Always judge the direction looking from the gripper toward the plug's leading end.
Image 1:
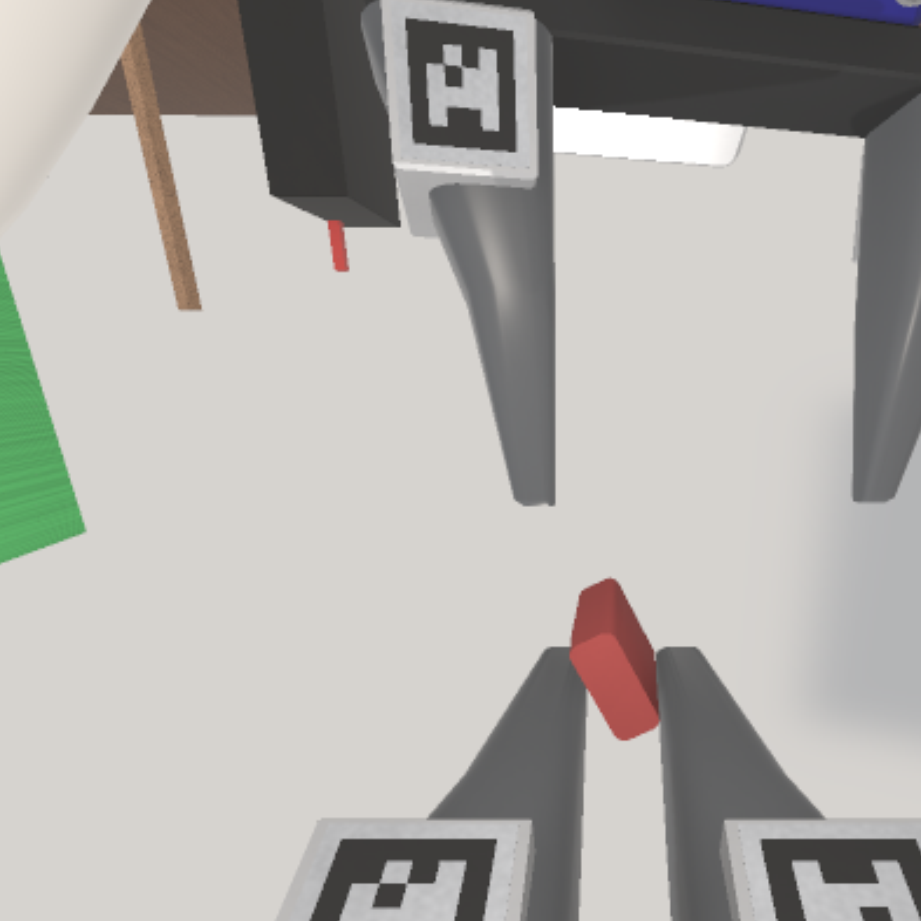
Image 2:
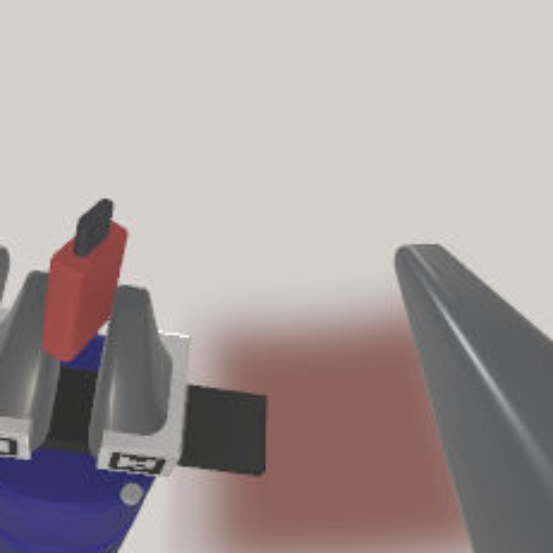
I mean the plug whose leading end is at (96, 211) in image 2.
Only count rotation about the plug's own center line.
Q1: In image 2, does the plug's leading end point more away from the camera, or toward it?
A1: Toward
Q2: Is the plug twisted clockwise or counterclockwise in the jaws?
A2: Counterclockwise
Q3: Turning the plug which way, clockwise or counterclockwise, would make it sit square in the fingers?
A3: Clockwise
